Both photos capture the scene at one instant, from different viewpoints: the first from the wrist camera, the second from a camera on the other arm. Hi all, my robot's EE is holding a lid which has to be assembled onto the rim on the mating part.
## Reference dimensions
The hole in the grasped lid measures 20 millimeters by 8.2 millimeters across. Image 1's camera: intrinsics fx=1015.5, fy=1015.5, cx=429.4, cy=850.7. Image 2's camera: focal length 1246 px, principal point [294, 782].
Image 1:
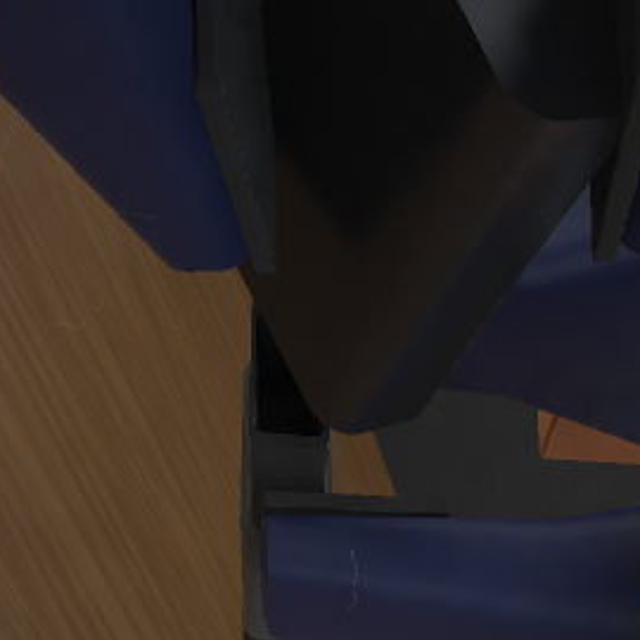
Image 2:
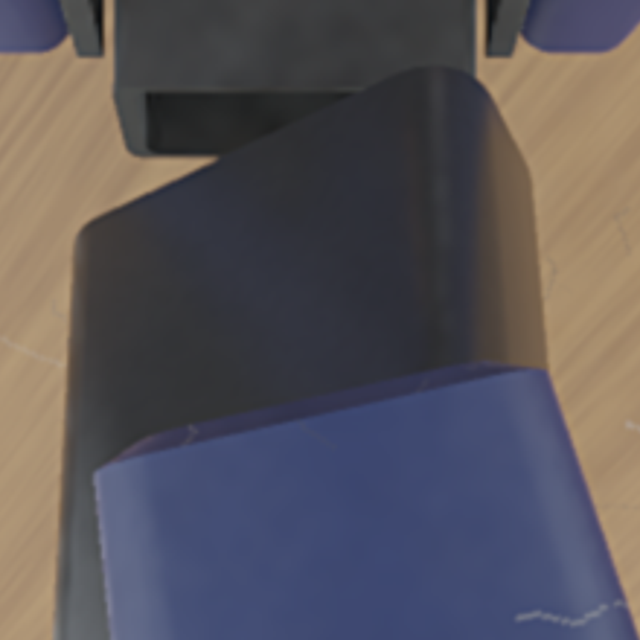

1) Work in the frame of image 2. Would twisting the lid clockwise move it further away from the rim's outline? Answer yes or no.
No
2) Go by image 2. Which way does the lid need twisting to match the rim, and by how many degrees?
Clockwise, 29.7°
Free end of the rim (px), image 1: [290, 350]
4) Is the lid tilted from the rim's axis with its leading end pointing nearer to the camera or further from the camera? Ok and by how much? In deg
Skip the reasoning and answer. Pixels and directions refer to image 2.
Further, 16.1°
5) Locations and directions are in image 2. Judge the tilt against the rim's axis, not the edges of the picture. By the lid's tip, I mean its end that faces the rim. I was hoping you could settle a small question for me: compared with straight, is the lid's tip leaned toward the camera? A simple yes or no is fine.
No
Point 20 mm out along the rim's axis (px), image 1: [298, 139]
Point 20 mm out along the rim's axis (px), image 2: [294, 504]
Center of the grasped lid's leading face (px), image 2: [295, 221]
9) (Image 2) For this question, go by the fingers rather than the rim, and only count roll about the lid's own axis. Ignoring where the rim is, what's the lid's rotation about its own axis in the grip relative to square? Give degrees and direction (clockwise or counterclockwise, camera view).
29.4° counterclockwise
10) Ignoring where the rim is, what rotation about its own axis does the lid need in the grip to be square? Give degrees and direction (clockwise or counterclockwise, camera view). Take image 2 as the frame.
29.4° clockwise
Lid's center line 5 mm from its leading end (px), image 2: [296, 303]
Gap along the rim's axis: 6 mm
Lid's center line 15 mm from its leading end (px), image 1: [392, 146]
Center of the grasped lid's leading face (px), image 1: [317, 299]
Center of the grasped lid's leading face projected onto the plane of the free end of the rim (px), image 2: [295, 102]
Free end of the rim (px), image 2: [294, 124]
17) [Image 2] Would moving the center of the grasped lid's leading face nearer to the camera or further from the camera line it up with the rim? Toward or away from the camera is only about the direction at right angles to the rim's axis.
Further
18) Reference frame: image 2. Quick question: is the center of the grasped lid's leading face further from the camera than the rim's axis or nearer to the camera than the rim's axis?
Nearer
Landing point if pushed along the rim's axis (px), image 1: [314, 352]
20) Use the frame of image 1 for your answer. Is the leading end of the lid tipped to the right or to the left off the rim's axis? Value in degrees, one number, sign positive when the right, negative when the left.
-16.1
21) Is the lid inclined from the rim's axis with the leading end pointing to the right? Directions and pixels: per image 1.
No
